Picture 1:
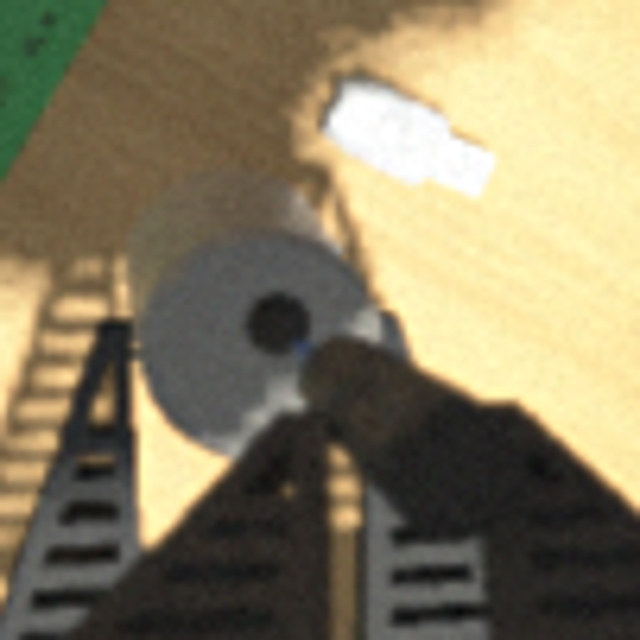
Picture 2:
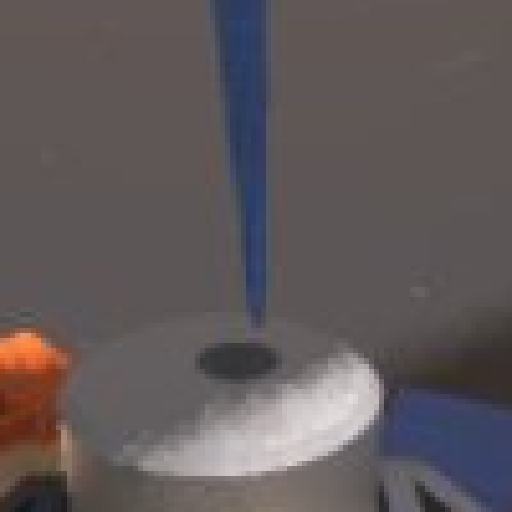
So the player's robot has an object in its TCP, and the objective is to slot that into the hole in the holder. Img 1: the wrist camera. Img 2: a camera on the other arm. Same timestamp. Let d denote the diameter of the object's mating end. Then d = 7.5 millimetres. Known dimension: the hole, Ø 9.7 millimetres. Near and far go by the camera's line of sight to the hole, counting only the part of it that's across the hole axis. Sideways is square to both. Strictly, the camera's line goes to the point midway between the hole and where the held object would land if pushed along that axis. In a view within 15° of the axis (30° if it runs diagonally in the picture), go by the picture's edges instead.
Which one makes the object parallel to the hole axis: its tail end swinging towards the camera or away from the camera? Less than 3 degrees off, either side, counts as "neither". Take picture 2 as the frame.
towards

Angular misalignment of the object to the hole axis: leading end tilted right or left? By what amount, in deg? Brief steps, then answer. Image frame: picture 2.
Leading end at (257, 323)
30 mm back along its center line: (241, 30)
If it were straight, that would be at (251, 38)
The difference has a component of 8.7 px left
At about 10.14 px/mm, that's 8.7 / 10.14 = 0.9 mm
Its tail end leans asin(0.9 / 30) = 2° that way, so its leading end points right
Final answer: 2 degrees right

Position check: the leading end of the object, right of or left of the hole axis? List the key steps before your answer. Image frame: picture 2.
Leading end at (257, 323), hole at (237, 360)
Gap along the axis ≈ 5.3 mm
Pushed straight in, it lands at (258, 366)
Its miss has a component of 20.8 px right
Scale that way ≈ 8.86 px/mm
Offset = 20.8 / 8.86 = 2.3 mm
Final answer: right
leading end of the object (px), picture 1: (299, 346)
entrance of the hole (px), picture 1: (278, 324)
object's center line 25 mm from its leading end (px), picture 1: (322, 364)
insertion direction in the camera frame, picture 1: [-0.21, -0.36, 0.91]
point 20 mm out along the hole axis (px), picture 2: (232, 188)
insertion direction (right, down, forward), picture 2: [0.03, 0.83, 0.56]
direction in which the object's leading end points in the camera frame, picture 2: [0.06, 0.92, 0.38]
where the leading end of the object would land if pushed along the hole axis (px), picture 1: (293, 335)
